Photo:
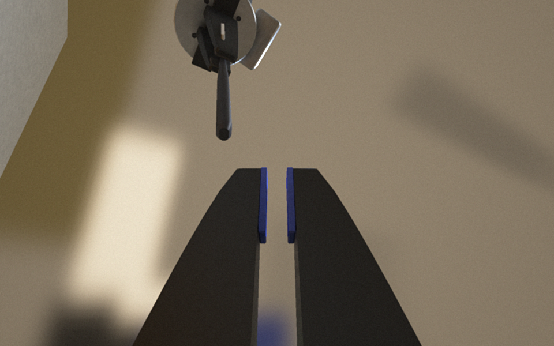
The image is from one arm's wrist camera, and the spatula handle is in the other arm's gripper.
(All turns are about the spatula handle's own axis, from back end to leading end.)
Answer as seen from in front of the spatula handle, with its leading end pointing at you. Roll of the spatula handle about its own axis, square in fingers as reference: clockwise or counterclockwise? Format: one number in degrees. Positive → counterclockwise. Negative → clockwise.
20.6
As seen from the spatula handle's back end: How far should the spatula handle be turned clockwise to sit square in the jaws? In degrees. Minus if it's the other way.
-20.6
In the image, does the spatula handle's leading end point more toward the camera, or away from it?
Toward
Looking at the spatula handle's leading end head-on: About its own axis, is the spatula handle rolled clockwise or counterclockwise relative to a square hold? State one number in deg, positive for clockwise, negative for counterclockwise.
-20.6
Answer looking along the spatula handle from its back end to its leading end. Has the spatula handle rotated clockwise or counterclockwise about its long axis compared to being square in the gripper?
Clockwise
